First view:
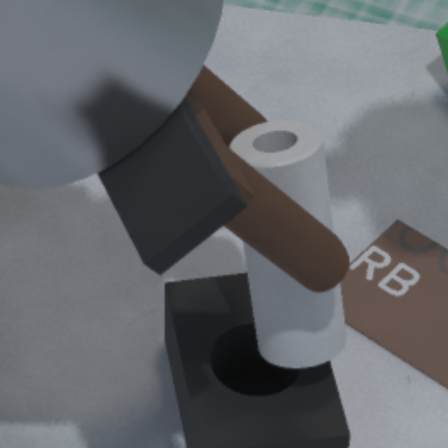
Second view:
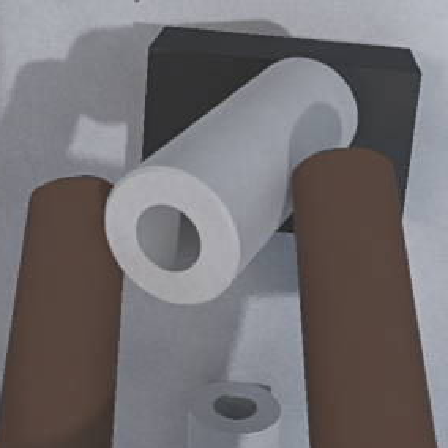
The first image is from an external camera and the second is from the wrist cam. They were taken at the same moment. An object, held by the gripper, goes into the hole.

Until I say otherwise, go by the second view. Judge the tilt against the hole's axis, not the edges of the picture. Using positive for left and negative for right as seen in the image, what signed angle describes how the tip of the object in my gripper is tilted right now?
-19°
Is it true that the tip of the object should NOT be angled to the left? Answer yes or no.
no
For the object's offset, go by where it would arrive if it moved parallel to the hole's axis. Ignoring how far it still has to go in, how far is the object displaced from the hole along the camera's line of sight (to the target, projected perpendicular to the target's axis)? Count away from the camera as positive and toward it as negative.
-9.0 mm
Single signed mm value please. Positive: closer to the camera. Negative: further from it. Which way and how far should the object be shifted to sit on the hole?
-9.0
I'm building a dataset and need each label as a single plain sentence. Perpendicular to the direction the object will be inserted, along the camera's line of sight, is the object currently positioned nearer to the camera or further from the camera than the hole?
It is positioned nearer to the camera.
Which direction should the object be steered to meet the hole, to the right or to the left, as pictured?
It should be steered to the left.
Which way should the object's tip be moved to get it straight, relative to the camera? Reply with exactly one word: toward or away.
away
